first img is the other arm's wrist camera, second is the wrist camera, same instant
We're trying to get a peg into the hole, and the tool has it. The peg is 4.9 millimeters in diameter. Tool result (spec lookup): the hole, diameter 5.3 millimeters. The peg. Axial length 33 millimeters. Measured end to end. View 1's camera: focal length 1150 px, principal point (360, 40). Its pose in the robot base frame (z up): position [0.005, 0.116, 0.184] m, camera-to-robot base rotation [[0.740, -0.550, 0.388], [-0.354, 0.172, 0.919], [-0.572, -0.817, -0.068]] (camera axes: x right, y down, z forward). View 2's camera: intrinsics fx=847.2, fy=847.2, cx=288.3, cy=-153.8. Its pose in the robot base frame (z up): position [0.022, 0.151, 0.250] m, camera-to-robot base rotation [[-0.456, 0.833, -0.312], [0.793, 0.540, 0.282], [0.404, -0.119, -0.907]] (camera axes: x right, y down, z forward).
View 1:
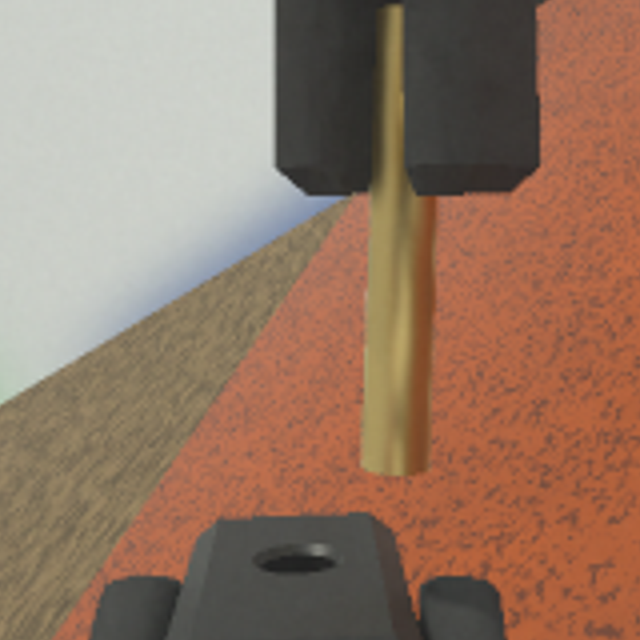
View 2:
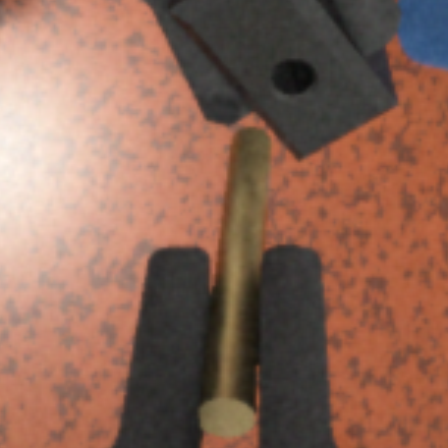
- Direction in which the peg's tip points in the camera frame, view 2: [0.02, -0.38, 0.92]
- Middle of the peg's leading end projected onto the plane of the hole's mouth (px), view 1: (398, 549)
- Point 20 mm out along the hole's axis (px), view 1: (293, 263)
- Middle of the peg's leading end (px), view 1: (395, 466)
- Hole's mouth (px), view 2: (293, 80)
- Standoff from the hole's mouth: 6 mm
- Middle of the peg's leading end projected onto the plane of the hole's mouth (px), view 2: (252, 113)
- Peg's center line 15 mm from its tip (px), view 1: (402, 251)

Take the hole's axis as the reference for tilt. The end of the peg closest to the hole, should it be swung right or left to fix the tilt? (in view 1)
It should be swung right.
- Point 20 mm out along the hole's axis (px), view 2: (299, 200)

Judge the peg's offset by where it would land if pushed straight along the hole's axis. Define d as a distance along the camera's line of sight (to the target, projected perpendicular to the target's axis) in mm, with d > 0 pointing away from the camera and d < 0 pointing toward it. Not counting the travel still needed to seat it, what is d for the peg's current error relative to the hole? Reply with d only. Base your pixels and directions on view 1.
1

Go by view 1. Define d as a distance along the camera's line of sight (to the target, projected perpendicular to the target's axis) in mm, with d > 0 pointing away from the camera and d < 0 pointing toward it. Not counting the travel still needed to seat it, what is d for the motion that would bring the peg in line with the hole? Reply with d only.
-1
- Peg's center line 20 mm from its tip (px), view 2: (238, 288)
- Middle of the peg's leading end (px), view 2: (251, 143)
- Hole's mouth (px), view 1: (298, 558)

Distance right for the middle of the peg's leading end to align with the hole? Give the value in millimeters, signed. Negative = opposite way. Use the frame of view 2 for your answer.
5

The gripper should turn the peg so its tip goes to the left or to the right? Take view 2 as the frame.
So the tip goes to the left.

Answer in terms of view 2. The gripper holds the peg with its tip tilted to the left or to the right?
The tip is tilted to the right.
